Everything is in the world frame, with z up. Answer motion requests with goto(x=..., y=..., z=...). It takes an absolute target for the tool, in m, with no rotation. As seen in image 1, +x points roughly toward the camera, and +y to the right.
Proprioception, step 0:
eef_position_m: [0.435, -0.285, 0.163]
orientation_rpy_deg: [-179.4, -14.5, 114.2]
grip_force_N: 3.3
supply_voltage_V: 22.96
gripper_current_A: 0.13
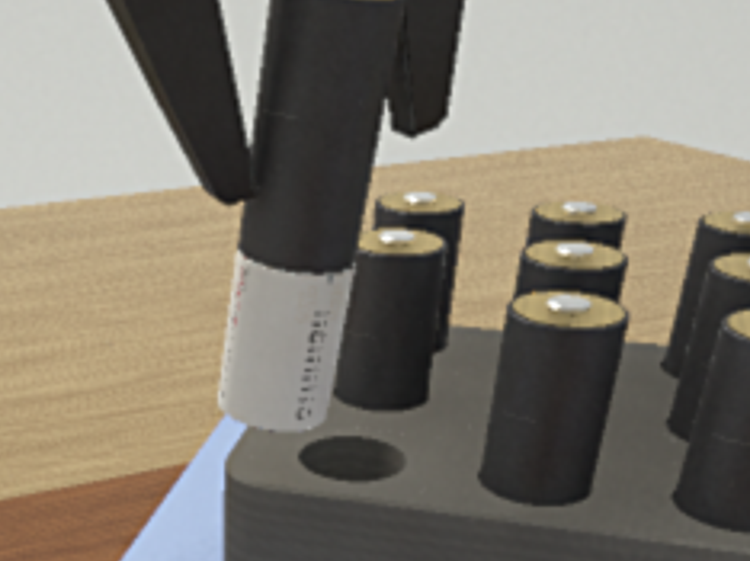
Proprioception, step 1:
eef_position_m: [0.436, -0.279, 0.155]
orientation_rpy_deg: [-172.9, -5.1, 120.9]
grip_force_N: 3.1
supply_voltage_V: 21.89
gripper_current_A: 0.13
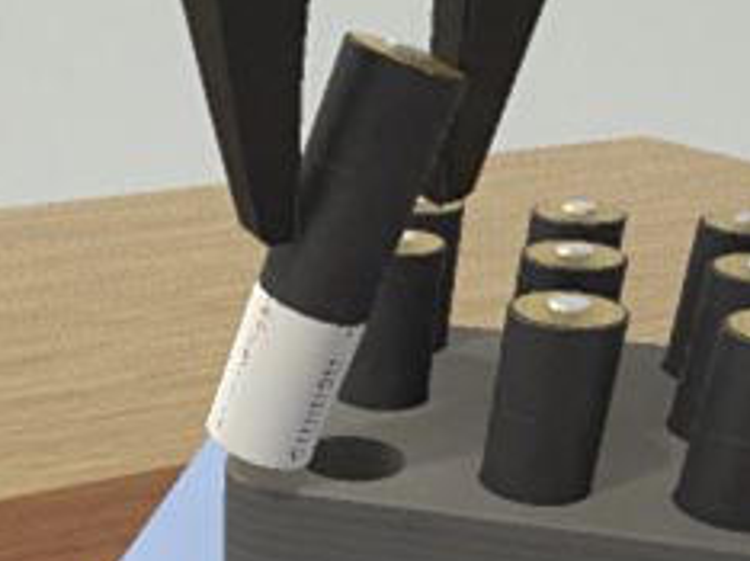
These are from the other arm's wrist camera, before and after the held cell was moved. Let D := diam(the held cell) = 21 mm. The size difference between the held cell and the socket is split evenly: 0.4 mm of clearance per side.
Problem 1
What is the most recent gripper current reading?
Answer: 0.13 A

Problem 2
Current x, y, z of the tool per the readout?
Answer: [0.436, -0.279, 0.155]

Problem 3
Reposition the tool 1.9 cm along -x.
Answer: goto(x=0.417, y=-0.279, z=0.155)

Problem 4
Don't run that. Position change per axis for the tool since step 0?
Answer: [0.001, 0.006, -0.008]
